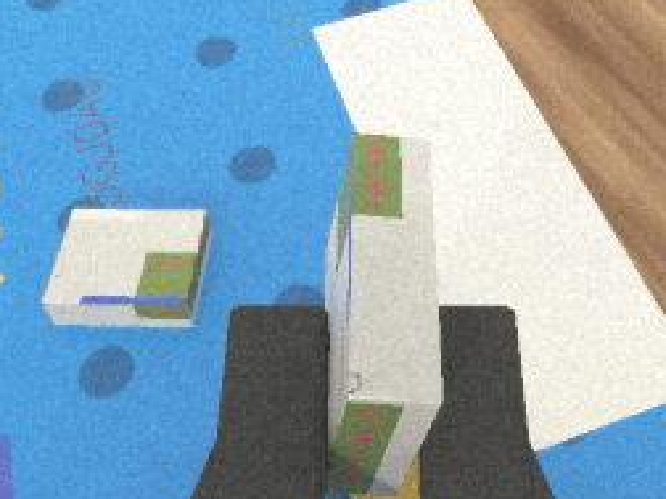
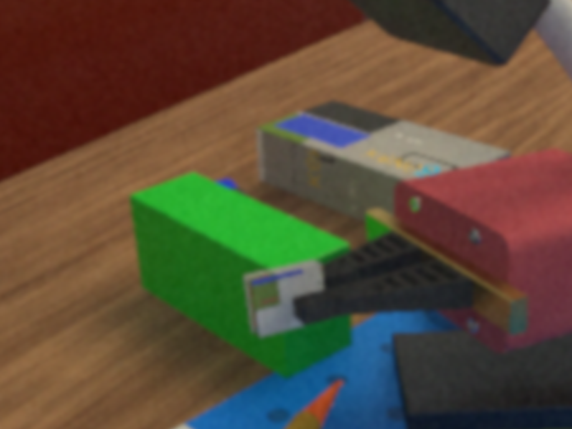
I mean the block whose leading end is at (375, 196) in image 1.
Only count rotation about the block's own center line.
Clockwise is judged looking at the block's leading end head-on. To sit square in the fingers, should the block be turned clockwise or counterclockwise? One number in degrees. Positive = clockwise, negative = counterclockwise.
9
